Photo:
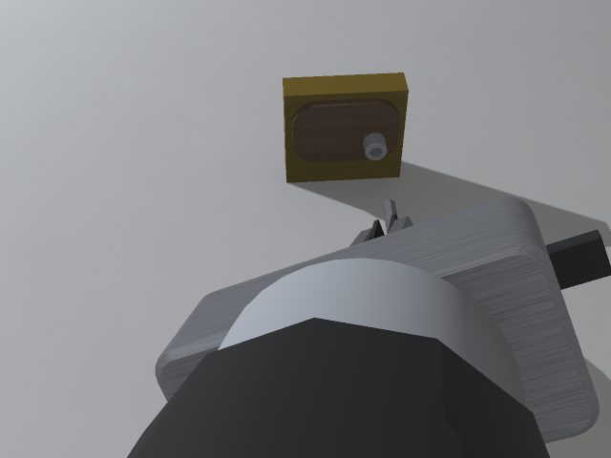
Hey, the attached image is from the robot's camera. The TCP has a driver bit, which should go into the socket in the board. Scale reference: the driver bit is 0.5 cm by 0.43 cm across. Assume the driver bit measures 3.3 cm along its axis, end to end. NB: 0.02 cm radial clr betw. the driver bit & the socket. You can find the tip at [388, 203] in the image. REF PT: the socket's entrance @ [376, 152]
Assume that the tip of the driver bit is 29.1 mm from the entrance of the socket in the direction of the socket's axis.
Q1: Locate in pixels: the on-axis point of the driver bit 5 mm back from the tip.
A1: [390, 212]

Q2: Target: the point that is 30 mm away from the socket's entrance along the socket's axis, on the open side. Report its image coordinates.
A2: [386, 203]

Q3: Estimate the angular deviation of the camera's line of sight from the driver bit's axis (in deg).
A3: 43

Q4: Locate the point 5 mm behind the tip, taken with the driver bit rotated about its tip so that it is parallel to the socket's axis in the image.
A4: [390, 212]

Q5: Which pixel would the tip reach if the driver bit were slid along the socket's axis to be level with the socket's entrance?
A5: [378, 153]

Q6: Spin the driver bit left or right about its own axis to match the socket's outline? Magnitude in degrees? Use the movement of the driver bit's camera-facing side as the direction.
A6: 24° right

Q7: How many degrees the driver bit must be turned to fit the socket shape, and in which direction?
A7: 24° clockwise

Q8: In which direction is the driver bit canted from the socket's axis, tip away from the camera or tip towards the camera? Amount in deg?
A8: 1° away

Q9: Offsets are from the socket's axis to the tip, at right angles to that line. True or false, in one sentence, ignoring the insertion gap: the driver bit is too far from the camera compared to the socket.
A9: True, it is too far from the camera.

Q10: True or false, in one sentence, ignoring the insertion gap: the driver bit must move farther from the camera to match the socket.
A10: False, it must not move farther from the camera.

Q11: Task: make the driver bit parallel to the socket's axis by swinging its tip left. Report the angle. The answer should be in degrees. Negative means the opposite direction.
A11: 2
